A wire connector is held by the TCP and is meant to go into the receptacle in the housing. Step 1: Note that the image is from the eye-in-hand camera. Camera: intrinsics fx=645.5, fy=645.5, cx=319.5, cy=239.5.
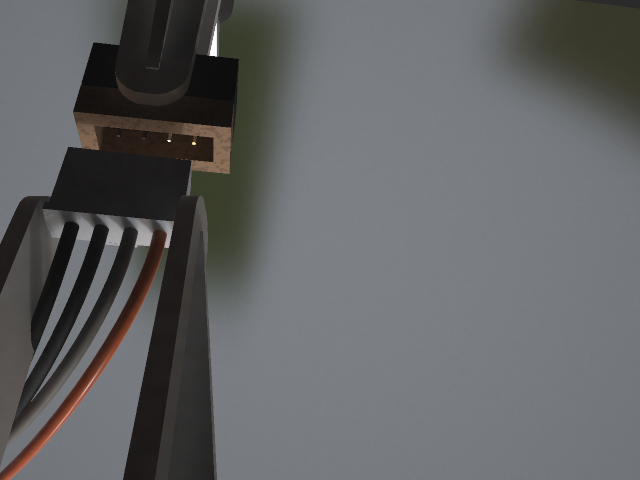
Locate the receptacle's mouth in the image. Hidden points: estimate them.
[155, 144]
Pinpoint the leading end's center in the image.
[131, 166]
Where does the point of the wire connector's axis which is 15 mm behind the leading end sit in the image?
[120, 214]
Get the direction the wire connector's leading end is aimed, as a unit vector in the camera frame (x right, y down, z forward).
[-0.02, -0.77, 0.64]
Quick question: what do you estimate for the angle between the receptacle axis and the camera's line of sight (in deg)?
50 degrees
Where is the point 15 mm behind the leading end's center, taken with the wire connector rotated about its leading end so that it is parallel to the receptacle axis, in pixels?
[120, 220]
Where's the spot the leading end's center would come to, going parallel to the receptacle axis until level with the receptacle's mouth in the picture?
[138, 135]
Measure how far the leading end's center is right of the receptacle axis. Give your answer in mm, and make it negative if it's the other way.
-4.3
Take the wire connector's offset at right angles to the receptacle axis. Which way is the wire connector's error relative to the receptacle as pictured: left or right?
Left
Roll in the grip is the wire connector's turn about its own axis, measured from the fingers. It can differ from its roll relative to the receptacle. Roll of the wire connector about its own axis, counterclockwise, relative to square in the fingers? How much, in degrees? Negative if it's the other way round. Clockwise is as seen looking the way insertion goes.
-9
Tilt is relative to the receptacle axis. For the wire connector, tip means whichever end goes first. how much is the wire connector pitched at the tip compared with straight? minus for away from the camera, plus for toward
-7°
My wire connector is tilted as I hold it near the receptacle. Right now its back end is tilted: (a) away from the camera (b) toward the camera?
b
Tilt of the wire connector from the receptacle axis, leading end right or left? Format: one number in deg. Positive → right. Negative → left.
1
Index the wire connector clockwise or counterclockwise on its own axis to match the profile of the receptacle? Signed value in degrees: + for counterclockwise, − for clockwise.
2
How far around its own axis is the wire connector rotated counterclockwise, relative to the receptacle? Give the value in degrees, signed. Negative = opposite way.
-2
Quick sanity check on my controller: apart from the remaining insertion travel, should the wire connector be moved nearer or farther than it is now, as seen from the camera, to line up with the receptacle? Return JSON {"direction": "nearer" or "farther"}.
{"direction": "farther"}
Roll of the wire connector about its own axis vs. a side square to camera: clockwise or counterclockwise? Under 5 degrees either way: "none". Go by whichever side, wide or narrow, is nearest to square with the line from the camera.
Counterclockwise
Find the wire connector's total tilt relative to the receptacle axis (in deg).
7 degrees
